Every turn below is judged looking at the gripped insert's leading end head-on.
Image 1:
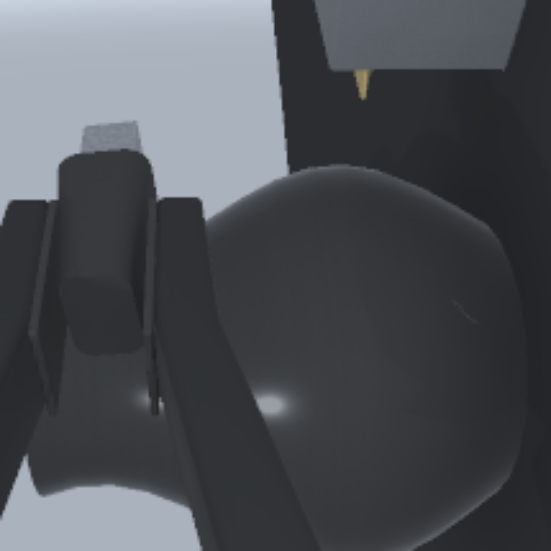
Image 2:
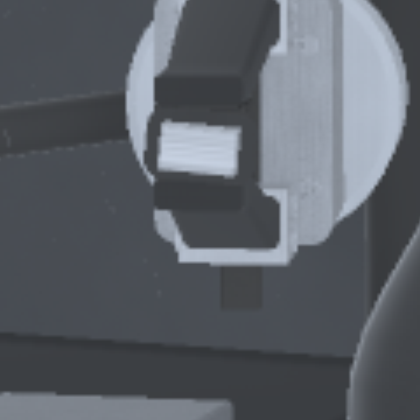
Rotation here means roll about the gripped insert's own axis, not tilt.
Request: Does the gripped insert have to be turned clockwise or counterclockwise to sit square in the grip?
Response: Counterclockwise
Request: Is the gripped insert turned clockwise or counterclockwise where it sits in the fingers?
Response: Clockwise
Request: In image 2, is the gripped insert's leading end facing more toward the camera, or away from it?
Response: Toward
